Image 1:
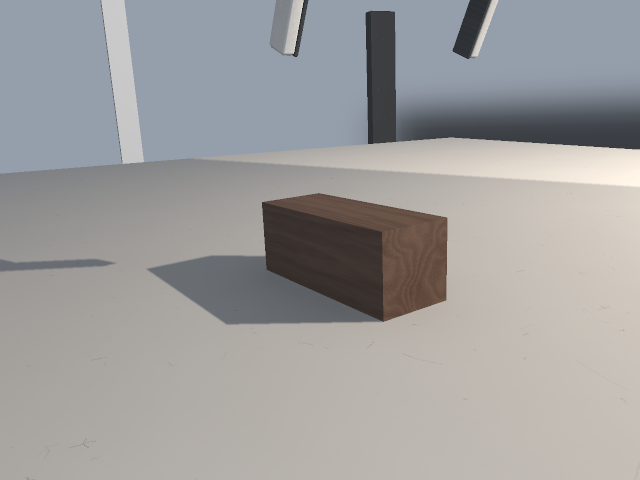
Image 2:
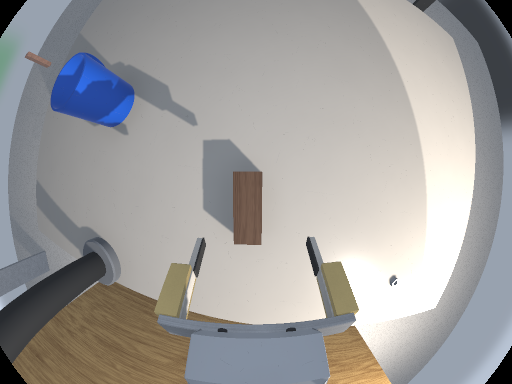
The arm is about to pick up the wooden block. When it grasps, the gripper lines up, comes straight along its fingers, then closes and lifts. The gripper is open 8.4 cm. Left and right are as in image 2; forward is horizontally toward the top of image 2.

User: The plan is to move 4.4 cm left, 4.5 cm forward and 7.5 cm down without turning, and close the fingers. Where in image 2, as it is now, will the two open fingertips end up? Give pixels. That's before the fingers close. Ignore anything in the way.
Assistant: (185, 183) and (253, 182)

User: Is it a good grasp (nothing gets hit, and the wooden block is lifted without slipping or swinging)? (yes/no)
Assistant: no
